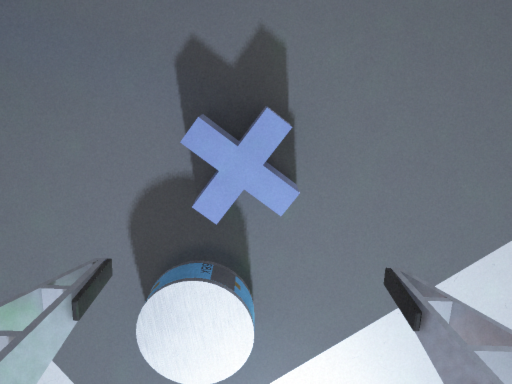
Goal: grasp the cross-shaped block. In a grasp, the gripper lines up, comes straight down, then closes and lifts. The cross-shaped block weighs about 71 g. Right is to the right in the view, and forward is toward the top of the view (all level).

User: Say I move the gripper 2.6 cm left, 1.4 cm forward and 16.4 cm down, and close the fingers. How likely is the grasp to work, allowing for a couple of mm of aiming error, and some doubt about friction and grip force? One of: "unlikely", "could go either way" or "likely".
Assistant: likely

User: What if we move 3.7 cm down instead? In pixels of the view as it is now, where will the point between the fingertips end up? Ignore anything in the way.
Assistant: (250, 233)

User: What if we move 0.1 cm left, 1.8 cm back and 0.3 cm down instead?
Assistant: (245, 313)
